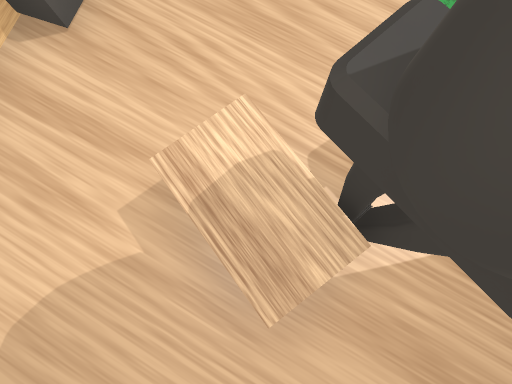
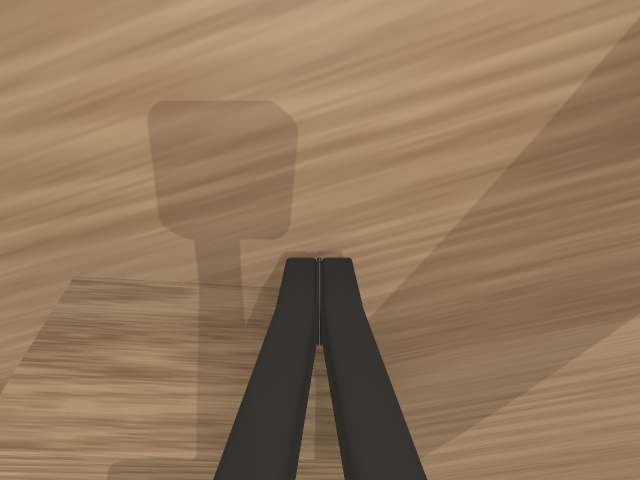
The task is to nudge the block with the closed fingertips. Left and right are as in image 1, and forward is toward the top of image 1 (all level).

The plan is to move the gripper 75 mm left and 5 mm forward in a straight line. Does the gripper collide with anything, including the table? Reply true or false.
true
